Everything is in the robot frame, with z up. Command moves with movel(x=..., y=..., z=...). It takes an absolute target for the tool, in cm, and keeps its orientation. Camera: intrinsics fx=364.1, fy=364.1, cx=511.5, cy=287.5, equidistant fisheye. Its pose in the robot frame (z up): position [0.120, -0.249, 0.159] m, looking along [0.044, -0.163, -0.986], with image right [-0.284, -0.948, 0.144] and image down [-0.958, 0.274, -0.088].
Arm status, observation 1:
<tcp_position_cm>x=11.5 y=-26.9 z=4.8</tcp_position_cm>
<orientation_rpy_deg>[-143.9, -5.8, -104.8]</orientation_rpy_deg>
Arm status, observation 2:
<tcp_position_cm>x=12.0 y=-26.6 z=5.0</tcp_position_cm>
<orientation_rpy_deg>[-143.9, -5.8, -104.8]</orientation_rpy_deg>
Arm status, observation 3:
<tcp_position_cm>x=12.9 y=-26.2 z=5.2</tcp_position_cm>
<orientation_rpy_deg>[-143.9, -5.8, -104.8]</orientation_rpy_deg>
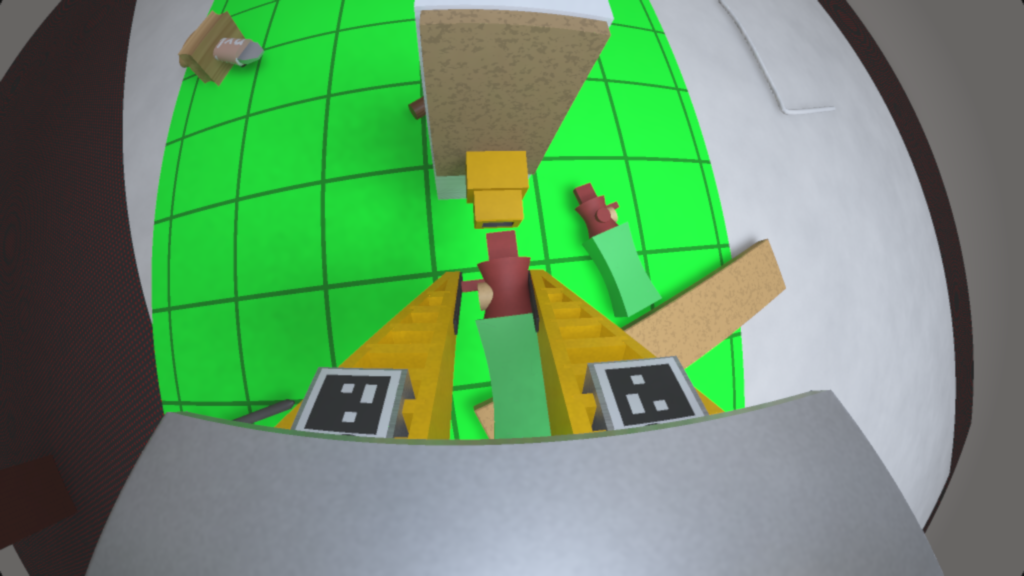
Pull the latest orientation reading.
[-143.9, -5.8, -104.8]
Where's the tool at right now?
x=12.9 y=-26.2 z=5.2
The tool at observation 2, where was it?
x=12.0 y=-26.6 z=5.0
